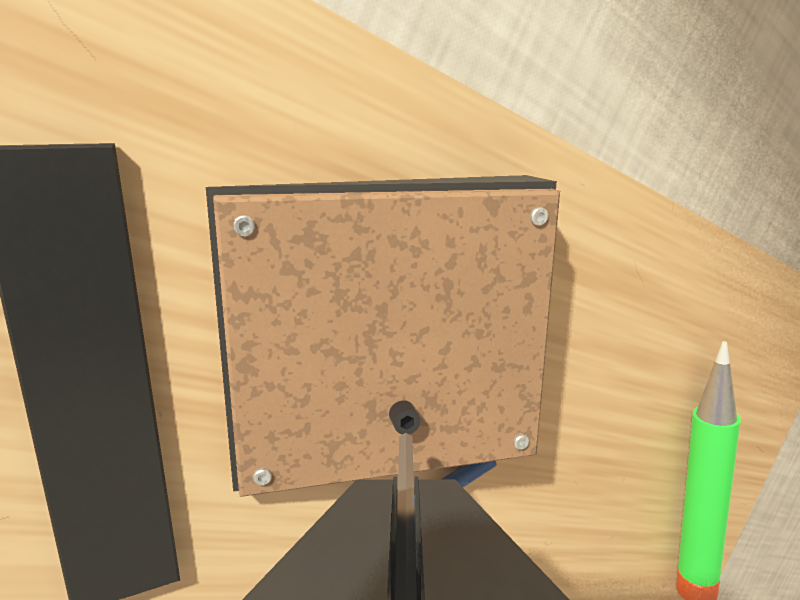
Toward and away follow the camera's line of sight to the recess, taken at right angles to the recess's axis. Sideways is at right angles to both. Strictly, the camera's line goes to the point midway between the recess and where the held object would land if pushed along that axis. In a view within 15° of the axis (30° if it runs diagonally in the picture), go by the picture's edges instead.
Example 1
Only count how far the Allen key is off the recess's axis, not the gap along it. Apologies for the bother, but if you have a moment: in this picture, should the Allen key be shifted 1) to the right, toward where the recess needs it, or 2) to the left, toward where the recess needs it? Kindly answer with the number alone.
1

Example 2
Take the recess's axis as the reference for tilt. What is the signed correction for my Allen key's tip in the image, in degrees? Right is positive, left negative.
-11.2°

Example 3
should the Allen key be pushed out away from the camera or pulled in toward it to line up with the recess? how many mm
pushed out away from the camera, 2 mm

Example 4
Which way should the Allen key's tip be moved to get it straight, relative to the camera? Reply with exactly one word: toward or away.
toward
